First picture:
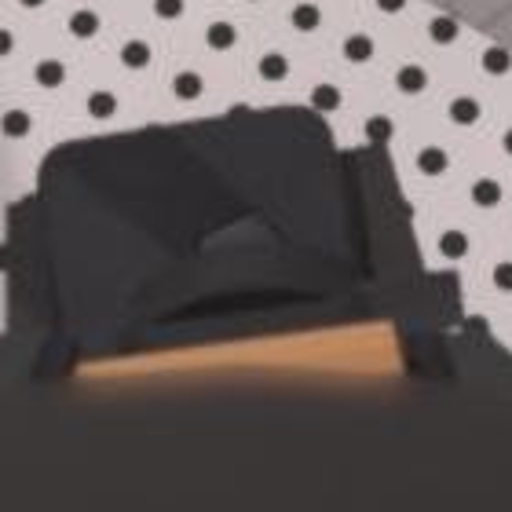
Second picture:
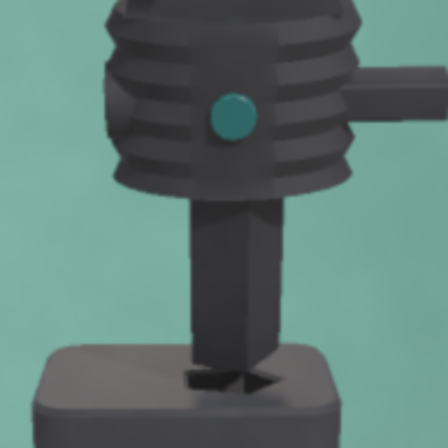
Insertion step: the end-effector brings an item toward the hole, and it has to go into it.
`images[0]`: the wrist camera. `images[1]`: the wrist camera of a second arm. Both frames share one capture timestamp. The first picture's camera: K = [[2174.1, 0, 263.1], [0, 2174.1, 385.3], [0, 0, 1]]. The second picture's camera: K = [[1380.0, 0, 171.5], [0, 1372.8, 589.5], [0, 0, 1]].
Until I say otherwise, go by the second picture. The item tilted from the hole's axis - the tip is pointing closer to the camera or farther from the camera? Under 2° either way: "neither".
farther
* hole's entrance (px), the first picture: [245, 262]
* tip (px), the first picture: [245, 259]
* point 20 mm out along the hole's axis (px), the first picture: [238, 253]
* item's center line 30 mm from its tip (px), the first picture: [246, 337]
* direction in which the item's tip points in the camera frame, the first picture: [-0.01, -0.28, 0.96]
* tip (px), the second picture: [231, 350]
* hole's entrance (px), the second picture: [229, 379]
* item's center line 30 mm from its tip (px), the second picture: [232, 56]
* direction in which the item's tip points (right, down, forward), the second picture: [0.02, 0.76, 0.65]
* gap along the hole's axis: 3.0 mm
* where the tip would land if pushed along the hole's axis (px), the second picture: [230, 378]
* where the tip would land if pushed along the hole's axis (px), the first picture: [246, 260]
